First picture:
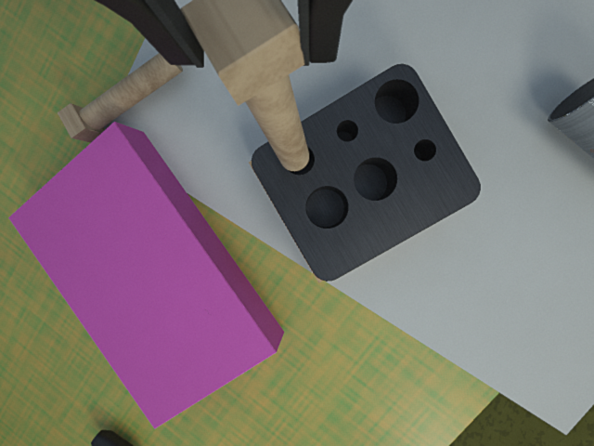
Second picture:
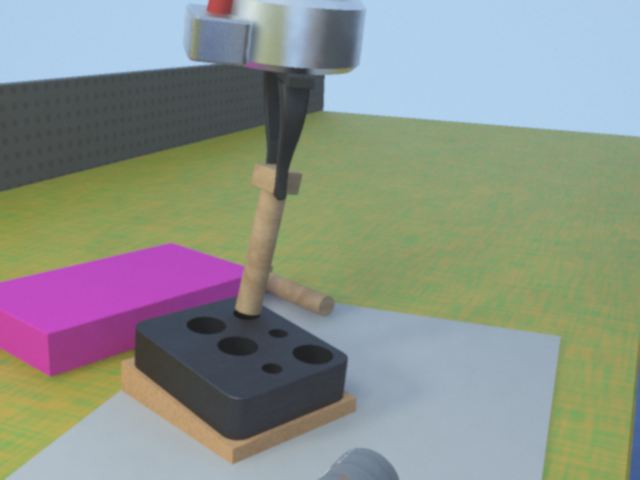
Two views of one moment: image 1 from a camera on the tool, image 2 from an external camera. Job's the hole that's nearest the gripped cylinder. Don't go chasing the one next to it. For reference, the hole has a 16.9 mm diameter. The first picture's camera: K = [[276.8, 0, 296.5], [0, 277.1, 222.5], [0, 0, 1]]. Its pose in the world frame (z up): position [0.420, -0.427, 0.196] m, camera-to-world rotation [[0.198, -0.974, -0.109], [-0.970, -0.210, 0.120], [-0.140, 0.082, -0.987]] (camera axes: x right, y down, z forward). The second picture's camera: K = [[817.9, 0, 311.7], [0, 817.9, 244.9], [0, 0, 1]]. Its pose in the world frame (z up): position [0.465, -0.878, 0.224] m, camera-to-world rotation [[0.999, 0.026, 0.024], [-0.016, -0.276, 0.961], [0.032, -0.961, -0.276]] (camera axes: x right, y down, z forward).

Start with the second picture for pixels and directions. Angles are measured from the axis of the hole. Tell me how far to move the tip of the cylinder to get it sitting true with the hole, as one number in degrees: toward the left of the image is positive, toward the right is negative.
-7°

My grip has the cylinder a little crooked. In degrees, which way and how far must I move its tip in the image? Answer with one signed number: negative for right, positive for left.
-7°

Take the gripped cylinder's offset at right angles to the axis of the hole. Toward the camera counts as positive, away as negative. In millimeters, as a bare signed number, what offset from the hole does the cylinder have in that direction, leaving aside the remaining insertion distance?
-3

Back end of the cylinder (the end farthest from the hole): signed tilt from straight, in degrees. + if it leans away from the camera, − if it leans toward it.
6°

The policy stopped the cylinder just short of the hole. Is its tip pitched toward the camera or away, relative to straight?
Its tip is pitched toward the camera.

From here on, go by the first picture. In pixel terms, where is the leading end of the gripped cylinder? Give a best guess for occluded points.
(294, 156)

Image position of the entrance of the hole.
(299, 159)

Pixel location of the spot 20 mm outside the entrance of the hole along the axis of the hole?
(297, 151)

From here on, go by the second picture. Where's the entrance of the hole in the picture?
(246, 314)

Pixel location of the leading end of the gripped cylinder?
(248, 310)

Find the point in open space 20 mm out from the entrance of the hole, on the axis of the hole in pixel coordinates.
(249, 284)

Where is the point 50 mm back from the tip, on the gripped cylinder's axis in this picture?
(264, 233)

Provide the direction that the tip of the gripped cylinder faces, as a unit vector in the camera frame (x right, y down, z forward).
[-0.22, 0.95, 0.23]

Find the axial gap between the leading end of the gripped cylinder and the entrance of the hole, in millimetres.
1 mm

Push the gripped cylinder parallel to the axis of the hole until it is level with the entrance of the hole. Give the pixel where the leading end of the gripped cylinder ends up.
(247, 312)

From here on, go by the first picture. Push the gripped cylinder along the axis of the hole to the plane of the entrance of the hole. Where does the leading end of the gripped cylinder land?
(294, 157)
